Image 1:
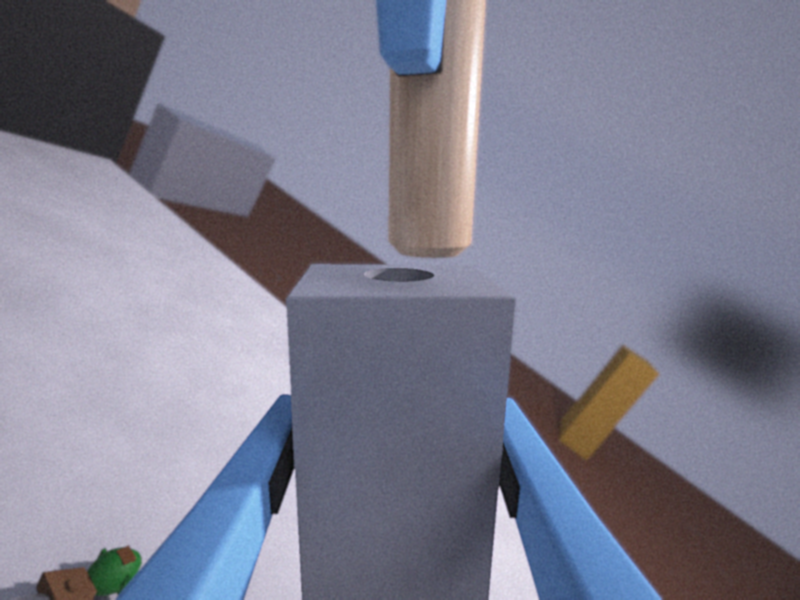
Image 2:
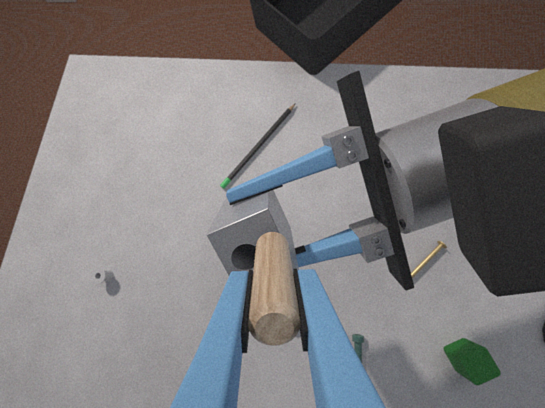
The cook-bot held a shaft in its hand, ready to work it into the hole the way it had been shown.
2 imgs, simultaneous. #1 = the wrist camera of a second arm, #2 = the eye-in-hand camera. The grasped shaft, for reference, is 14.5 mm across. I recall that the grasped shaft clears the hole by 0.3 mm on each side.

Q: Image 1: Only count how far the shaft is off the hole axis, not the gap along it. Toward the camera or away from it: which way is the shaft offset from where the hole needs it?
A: Toward
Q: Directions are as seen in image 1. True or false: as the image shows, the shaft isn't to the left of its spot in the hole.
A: True
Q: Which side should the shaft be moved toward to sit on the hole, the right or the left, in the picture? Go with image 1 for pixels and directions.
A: left
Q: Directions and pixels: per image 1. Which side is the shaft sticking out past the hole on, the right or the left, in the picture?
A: right
